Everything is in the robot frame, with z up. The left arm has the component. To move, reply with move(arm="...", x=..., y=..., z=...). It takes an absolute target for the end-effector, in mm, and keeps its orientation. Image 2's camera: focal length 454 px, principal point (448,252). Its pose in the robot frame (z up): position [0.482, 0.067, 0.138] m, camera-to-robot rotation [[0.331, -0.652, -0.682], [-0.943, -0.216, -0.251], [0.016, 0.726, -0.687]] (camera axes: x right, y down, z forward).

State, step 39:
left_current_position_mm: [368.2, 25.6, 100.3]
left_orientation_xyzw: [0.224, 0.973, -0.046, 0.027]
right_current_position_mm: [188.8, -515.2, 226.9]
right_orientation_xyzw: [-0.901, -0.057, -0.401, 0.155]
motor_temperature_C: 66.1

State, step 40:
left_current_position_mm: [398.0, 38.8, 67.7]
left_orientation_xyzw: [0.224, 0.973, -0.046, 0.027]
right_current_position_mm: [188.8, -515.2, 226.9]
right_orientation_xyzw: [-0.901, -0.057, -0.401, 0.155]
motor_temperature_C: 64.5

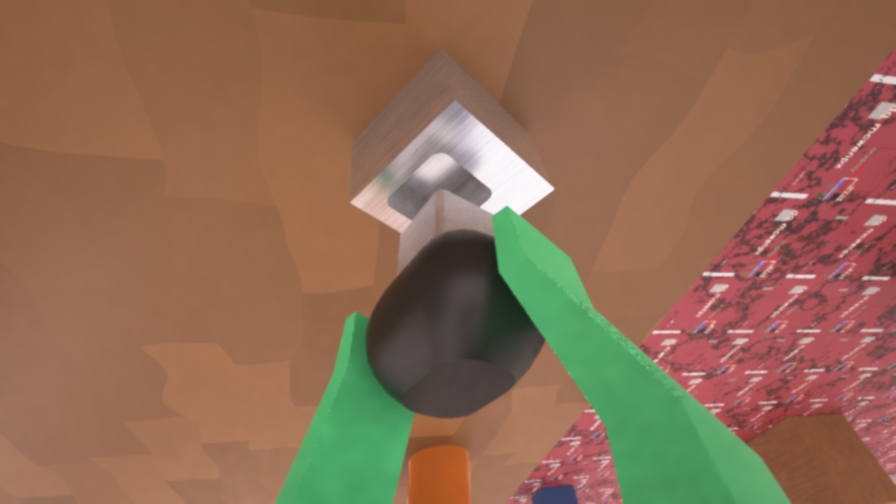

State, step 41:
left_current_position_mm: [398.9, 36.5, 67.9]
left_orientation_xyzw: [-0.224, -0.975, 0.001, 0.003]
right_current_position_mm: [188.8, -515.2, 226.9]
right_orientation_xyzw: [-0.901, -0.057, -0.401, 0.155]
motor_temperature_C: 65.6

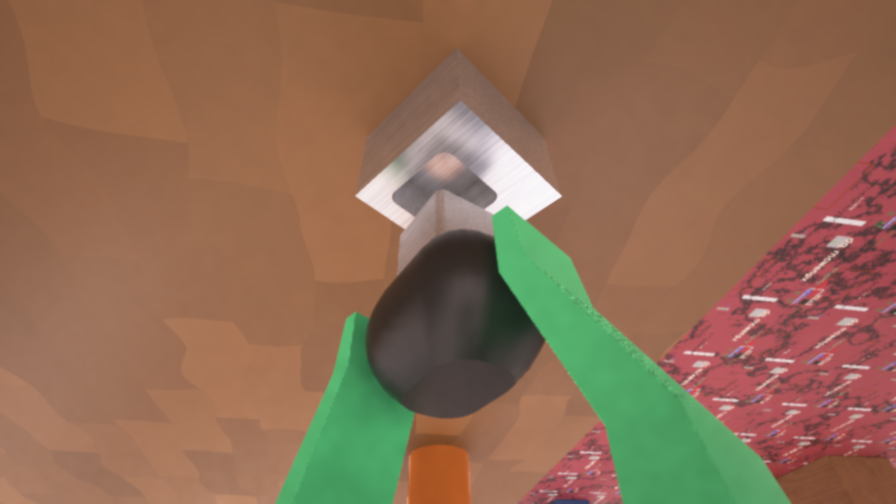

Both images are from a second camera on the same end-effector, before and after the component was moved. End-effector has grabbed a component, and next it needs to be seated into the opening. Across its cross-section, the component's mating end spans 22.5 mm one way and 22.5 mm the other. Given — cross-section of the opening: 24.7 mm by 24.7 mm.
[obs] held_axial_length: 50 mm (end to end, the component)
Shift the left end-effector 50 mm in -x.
move(arm="left", x=348.9, y=36.5, z=67.9)
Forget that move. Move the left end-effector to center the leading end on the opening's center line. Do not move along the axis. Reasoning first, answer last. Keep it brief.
Now at [398.9, 36.5, 67.9]
Move by [0.2, 1.8, 0.0]
x: 398.9 + 0.2 = 399.1
y: 36.5 + 1.8 = 38.3
z: 67.9 + 0.0 = 67.9
=> move(arm="left", x=399.1, y=38.3, z=67.9)
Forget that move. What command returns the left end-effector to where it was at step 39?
move(arm="left", x=368.2, y=25.6, z=100.3)
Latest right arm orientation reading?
[-0.901, -0.057, -0.401, 0.155]
